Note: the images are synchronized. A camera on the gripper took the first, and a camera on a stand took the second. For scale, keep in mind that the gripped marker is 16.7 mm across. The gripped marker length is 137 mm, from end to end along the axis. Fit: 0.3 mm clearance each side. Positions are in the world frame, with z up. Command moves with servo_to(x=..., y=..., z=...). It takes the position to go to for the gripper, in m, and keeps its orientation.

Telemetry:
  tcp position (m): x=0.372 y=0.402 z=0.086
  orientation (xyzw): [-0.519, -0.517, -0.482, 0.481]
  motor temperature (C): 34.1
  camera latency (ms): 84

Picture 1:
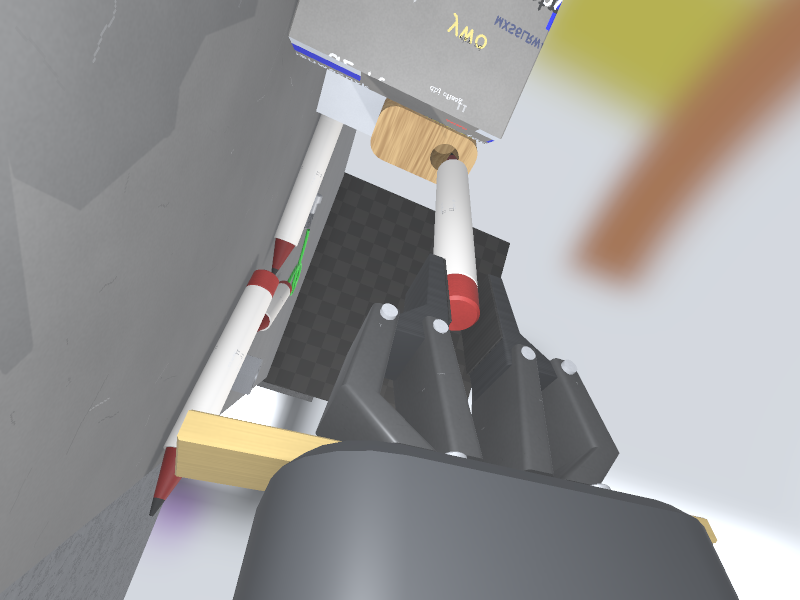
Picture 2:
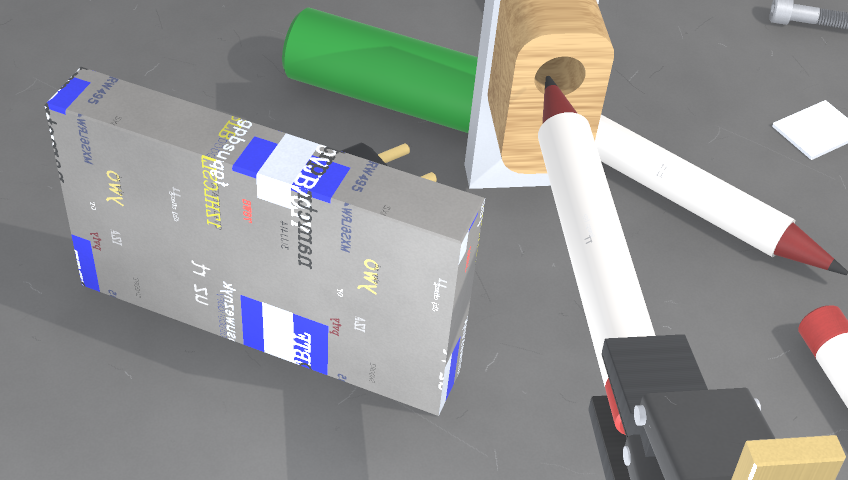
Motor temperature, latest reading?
34.1 C

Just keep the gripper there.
servo_to(x=0.372, y=0.402, z=0.086)
